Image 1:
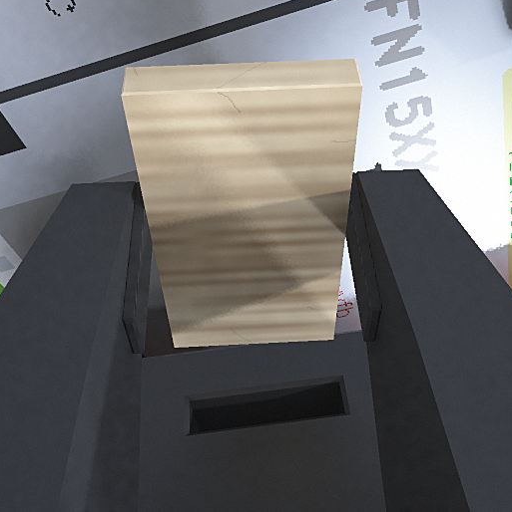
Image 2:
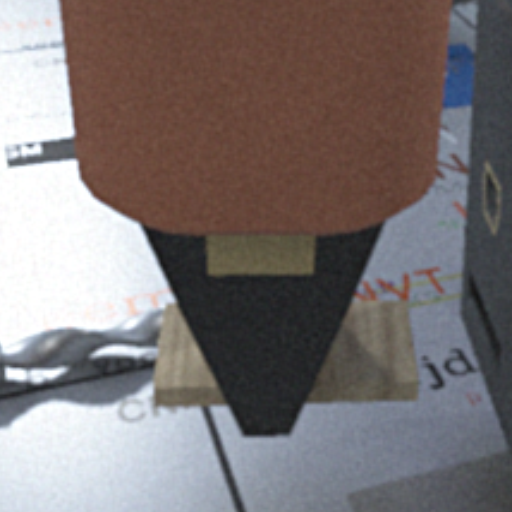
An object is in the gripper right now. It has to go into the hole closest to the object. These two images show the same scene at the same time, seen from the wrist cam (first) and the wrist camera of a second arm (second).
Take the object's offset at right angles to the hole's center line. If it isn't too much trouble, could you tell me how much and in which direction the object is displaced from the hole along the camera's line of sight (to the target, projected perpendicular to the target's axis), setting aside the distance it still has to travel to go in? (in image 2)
2.6 mm away from the camera
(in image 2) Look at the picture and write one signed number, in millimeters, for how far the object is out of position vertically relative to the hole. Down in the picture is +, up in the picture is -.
+3.6 mm
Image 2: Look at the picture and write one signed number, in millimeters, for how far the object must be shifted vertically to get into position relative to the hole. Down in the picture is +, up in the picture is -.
-3.6 mm
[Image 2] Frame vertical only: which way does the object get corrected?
Toward the top
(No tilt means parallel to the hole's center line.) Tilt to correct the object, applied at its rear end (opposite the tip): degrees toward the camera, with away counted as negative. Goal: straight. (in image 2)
2°
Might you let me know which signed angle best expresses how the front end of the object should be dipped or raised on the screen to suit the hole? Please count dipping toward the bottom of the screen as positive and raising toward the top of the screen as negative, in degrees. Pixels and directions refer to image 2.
-4°
